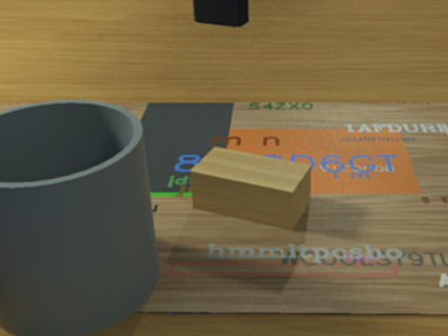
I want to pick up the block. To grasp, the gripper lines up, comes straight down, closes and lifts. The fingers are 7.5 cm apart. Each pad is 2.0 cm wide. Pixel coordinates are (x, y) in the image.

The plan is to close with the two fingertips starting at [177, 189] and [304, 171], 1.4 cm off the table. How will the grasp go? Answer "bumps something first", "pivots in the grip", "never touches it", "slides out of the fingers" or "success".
success
